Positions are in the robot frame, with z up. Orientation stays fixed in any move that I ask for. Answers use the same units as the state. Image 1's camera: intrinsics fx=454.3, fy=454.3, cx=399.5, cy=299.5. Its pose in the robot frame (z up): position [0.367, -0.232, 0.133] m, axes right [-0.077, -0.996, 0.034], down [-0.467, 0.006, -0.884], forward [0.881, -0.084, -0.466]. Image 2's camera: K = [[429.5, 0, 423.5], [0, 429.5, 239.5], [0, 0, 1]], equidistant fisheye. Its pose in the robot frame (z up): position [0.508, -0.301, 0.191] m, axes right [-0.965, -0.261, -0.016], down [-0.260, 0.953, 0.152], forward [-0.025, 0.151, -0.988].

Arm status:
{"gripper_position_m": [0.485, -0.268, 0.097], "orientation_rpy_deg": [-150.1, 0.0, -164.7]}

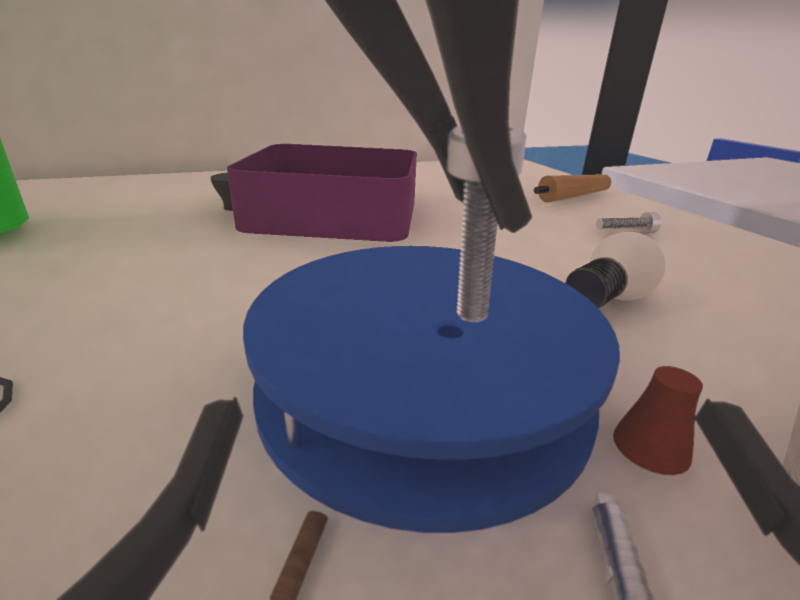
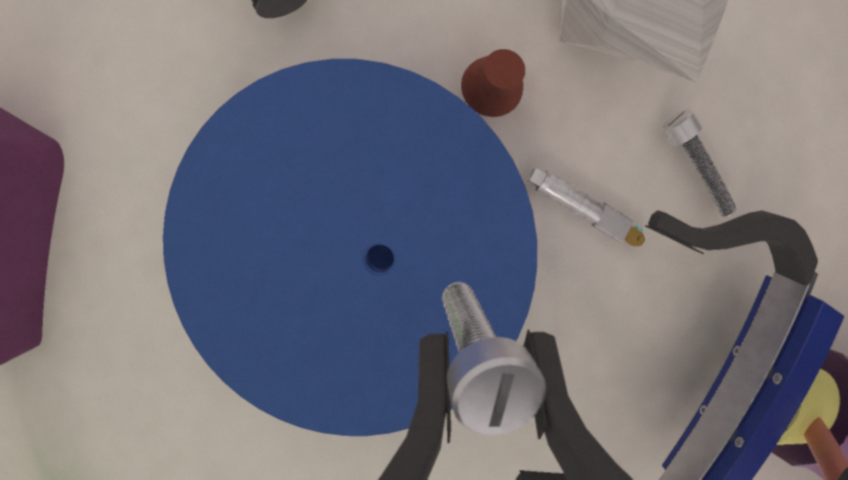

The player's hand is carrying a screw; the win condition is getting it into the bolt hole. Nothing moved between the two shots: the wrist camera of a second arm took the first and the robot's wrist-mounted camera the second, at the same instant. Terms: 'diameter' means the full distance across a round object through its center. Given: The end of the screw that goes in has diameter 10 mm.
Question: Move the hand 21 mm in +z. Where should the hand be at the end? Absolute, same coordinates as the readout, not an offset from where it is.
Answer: [0.485, -0.268, 0.118]
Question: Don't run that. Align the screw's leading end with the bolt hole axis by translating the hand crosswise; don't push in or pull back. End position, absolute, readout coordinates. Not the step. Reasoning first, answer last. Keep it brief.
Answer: Now at [0.485, -0.268, 0.097]
Move by [0.028, 0.000, 0.000]
x: 0.485 + 0.028 = 0.513
y: -0.268 + 0.000 = -0.268
z: 0.097 + 0.000 = 0.097
So: [0.513, -0.268, 0.097]
